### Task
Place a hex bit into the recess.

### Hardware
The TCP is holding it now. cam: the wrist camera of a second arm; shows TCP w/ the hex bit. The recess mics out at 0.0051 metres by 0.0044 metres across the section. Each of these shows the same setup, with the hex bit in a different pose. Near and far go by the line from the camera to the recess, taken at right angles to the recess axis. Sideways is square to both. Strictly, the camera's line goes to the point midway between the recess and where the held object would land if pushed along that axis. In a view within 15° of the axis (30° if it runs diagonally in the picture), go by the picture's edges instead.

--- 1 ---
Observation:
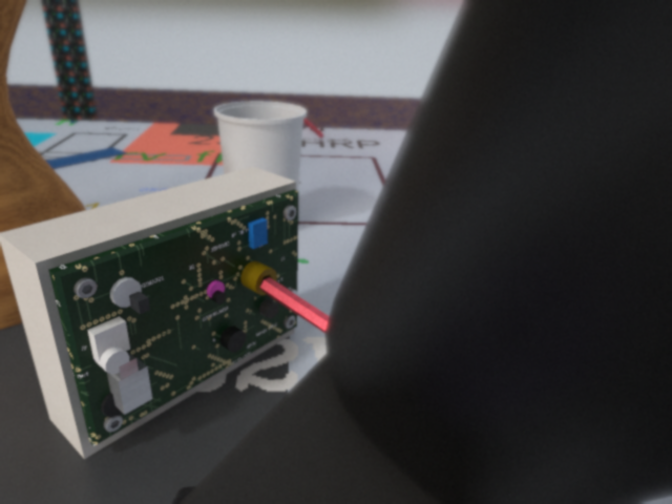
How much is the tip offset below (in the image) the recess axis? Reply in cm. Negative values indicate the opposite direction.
+0.07

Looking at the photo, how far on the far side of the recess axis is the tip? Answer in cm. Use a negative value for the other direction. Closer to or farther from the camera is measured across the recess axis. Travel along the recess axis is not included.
-0.08

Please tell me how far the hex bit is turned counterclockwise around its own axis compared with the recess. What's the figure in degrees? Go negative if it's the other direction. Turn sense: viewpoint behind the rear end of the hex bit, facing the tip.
-2

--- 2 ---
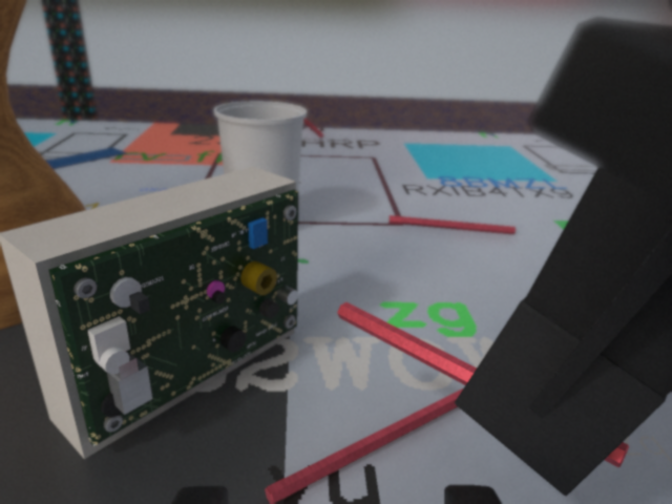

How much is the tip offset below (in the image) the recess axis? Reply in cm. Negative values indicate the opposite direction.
-0.29

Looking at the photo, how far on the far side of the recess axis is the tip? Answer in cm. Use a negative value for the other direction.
-0.24

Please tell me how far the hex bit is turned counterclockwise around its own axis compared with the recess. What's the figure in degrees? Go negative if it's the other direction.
-3

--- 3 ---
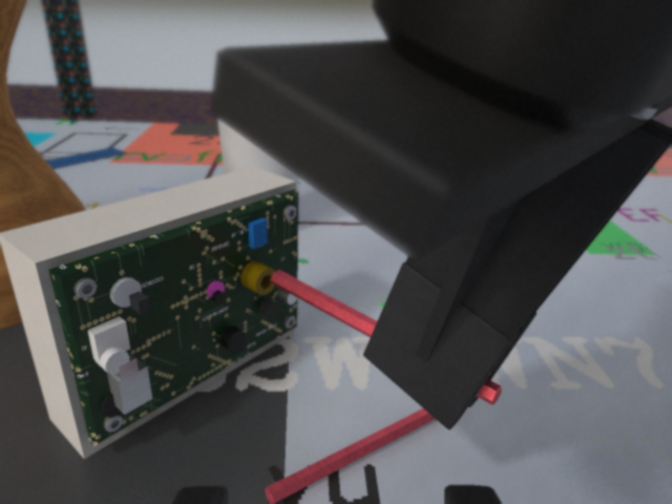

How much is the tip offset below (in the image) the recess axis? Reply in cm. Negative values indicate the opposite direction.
-0.26

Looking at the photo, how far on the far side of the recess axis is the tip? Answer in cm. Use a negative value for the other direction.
-0.23

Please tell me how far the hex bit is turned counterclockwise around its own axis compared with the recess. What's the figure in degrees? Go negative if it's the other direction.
0

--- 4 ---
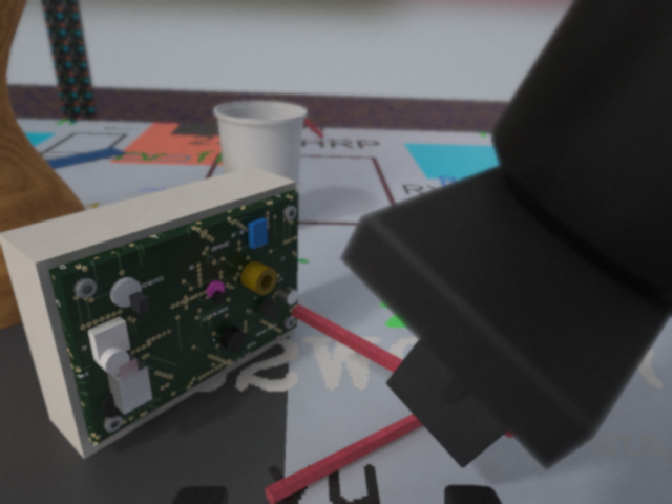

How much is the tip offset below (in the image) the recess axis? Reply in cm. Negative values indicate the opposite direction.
+0.34

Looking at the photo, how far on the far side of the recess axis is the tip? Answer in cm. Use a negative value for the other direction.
+0.88

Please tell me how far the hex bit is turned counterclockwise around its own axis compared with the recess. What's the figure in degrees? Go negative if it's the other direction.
+15

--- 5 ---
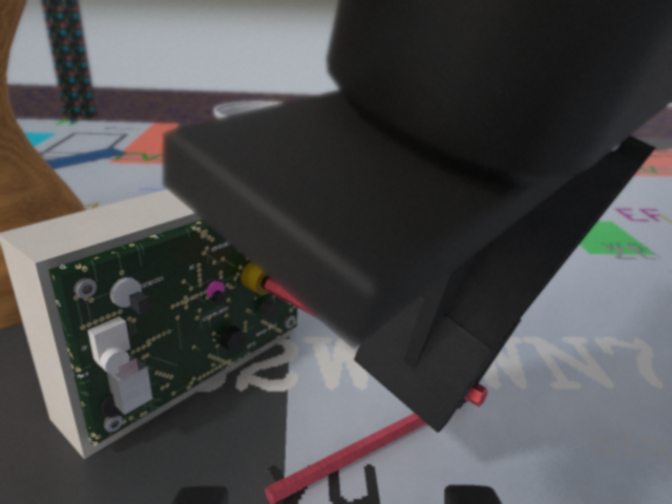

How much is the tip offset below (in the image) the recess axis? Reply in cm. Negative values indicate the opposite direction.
+0.01

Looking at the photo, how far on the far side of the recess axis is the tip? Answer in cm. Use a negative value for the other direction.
+0.01

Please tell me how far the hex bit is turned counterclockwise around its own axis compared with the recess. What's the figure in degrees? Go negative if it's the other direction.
0

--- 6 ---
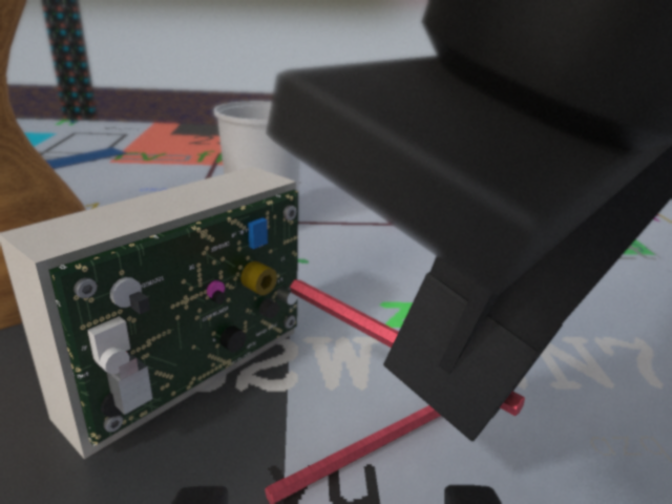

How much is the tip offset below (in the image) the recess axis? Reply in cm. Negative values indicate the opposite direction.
-0.28

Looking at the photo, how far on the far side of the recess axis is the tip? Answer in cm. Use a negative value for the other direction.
+0.16

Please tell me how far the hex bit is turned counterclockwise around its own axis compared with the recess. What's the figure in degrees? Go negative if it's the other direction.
-18

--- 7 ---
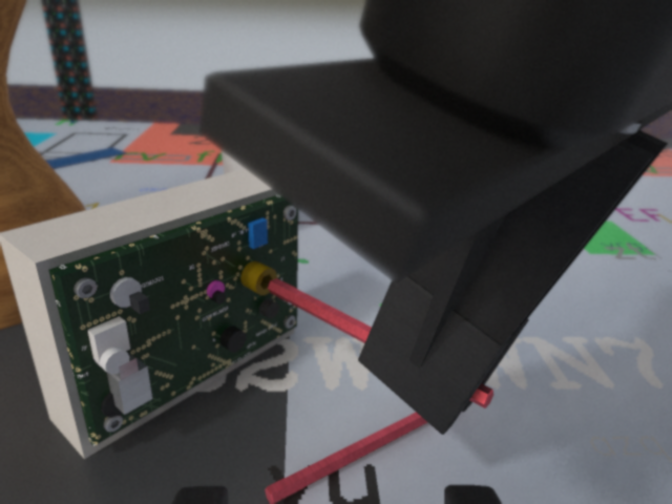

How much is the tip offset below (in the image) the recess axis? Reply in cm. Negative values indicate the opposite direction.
0.00

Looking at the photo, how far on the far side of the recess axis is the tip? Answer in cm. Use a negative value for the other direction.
0.00

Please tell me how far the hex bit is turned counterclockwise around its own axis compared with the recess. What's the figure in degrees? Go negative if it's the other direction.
0

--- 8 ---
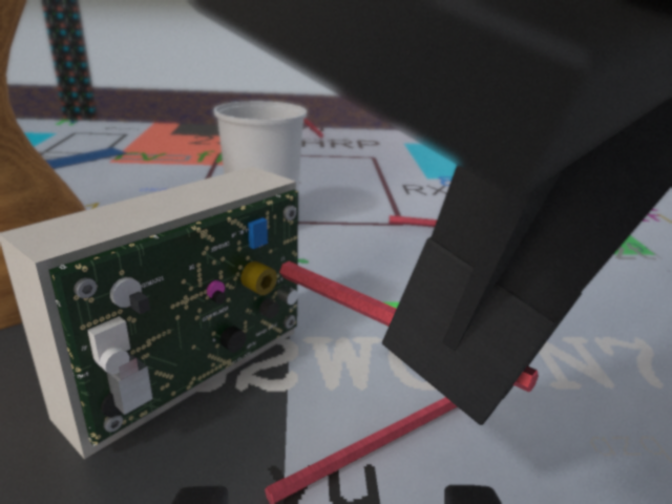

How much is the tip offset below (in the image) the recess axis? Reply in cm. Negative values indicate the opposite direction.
-0.57

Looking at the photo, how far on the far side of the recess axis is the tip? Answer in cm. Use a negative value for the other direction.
-0.94

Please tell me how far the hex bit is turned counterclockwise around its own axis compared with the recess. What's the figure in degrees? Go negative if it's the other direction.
+2
